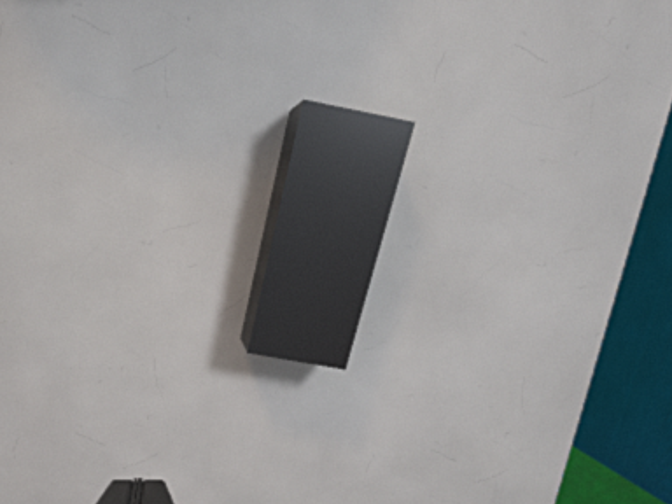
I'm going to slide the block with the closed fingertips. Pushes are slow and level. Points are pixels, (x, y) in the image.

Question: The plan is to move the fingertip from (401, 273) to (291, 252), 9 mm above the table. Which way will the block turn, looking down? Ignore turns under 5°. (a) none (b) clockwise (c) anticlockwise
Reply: b
